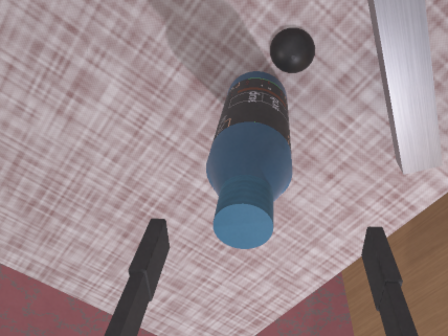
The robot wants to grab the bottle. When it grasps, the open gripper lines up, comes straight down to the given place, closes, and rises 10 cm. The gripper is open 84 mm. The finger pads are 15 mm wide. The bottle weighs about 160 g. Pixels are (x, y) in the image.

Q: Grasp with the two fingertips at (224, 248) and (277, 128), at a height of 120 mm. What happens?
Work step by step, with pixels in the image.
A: Way in: clear.
The fingers overlap it by 24 mm from their tips.
Width at the pads: 27 mm
Once gripped, the pads press on it head-on.
Weight: about 160 g
Center of mass: (252, 137), 1 mm horizontally from the middle of where it's gripped
The pads can hold that.
Answer: It's held firmly, and lifts cleanly.
